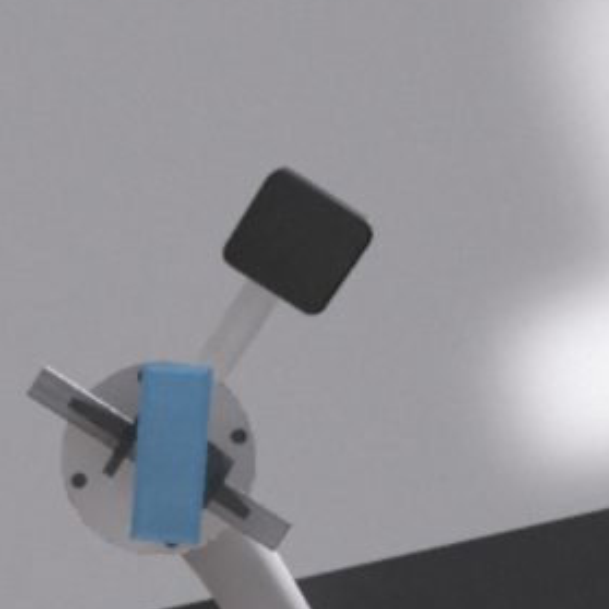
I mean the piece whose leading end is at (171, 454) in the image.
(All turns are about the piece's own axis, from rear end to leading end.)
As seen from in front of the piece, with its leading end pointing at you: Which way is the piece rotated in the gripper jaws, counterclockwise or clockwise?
Counterclockwise
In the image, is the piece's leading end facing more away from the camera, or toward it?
Toward
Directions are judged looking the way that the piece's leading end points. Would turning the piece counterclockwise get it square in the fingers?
Yes
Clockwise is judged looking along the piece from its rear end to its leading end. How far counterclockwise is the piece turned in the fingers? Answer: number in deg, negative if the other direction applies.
-29
